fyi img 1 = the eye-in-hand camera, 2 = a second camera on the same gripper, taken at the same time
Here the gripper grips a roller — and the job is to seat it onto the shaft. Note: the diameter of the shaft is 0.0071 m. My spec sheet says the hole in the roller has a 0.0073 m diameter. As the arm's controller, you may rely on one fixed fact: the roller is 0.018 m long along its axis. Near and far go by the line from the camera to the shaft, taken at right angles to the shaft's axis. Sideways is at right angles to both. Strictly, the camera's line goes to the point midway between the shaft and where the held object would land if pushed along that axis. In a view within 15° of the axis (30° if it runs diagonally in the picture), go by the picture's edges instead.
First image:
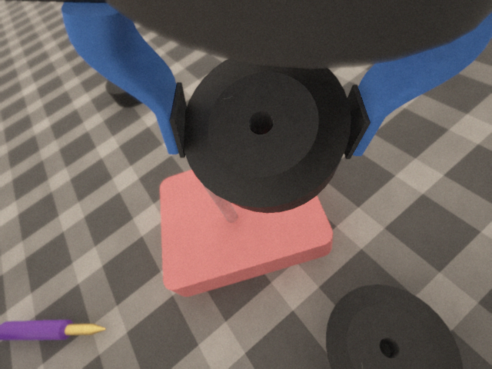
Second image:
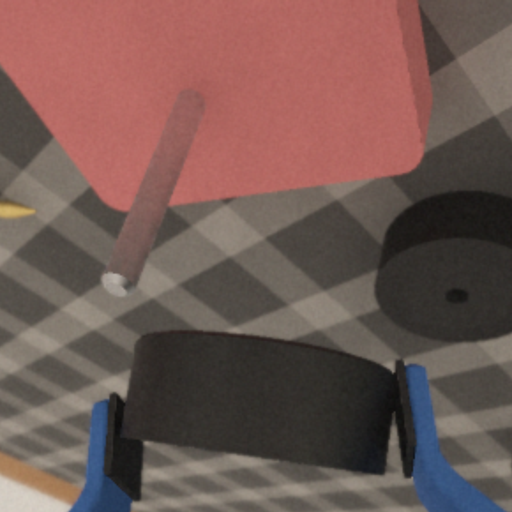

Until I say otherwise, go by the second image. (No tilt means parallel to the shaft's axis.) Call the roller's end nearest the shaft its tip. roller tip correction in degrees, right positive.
9.6
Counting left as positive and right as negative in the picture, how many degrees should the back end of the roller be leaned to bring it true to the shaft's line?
9.6°
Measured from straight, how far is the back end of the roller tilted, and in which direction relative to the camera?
19.4°, away from the camera
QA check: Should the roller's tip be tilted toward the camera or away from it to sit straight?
The tip should be tilted 19.4° away from the camera.
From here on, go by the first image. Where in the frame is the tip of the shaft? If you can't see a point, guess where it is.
(195,159)
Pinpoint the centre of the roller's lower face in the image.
(269,143)
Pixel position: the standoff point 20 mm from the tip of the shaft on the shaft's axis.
(173,125)
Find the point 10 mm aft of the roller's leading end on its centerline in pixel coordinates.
(265,133)
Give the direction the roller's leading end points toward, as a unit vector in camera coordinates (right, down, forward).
[0.21, 0.19, 0.96]
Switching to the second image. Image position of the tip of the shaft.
(116,289)
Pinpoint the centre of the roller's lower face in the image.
(266,361)
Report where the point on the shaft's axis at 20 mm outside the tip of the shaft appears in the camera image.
(82,374)
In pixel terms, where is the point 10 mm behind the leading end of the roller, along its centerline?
(258,413)
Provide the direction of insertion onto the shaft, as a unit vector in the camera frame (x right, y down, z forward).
[0.24, -0.88, 0.40]
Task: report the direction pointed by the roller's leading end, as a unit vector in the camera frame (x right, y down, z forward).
[0.15, -0.99, 0.05]
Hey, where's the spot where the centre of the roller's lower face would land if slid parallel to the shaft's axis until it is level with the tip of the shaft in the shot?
(276,322)
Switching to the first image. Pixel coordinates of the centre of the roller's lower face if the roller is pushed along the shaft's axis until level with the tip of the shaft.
(273,159)
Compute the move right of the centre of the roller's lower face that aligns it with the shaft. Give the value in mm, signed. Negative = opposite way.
-28.4
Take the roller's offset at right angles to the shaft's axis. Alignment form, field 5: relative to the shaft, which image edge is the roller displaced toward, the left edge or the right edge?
Right edge
